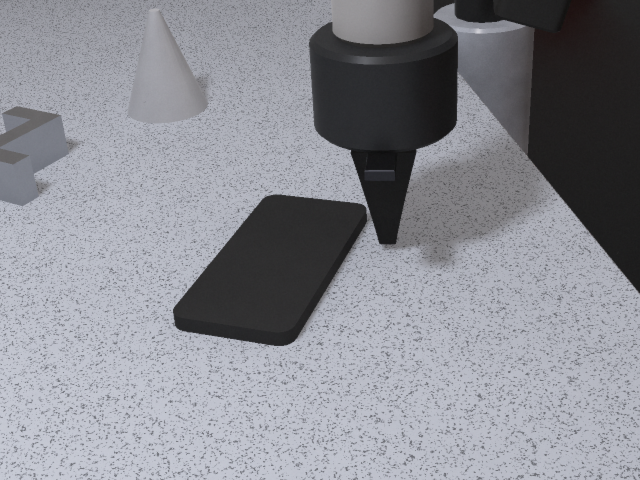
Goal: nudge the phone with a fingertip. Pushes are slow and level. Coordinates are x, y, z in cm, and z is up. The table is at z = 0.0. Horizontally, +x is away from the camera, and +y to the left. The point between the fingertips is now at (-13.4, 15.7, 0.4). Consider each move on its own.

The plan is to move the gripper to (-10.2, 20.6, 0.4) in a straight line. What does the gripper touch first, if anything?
The phone

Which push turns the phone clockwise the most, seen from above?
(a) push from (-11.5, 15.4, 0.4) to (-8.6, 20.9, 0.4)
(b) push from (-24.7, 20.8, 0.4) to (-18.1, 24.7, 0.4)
(b)

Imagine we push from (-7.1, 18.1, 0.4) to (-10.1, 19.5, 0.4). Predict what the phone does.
It slides along with almost no turn.

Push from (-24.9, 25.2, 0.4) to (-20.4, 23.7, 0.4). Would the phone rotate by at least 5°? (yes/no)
no

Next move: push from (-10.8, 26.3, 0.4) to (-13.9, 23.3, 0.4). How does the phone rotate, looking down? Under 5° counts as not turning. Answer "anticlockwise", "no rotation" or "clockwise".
no rotation

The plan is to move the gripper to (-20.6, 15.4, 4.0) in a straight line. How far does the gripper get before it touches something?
All the way

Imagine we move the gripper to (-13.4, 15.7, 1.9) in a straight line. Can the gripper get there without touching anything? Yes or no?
Yes
